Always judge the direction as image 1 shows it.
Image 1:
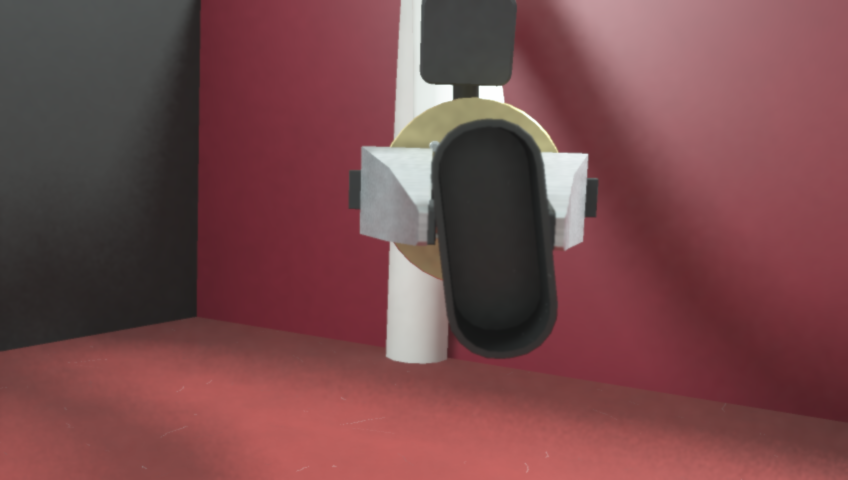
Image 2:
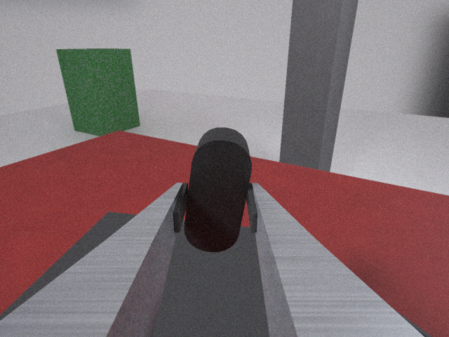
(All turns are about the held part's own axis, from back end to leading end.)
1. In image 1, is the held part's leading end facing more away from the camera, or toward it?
Toward
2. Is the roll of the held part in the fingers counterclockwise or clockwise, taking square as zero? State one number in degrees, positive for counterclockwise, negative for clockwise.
+9
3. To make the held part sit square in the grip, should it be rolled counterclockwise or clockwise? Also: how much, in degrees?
Clockwise, 9 degrees
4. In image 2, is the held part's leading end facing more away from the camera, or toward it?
Away
